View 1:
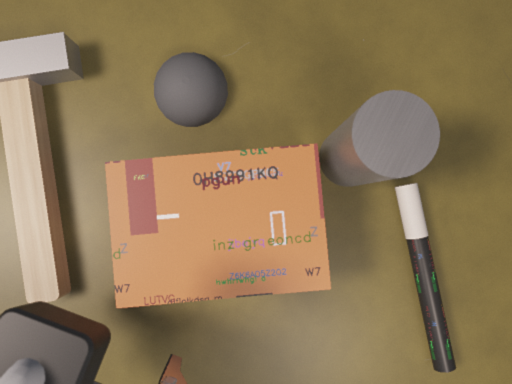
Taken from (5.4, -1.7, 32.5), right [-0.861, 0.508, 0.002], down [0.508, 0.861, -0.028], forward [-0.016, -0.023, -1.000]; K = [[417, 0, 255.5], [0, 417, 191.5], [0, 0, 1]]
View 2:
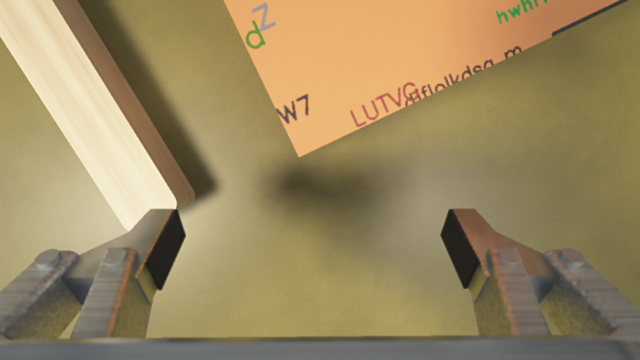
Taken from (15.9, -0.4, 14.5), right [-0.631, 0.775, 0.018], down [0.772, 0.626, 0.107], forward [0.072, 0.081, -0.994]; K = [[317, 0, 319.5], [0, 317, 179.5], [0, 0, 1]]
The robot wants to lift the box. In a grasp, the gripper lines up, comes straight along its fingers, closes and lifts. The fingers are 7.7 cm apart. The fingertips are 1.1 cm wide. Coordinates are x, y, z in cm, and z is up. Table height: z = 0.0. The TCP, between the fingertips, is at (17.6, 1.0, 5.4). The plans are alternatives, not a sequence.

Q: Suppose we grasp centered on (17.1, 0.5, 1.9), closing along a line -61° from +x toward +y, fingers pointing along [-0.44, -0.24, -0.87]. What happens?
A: The fingers miss it, and close on air.

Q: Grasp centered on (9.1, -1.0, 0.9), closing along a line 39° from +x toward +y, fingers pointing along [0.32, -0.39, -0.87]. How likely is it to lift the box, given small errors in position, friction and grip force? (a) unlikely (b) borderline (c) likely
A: a
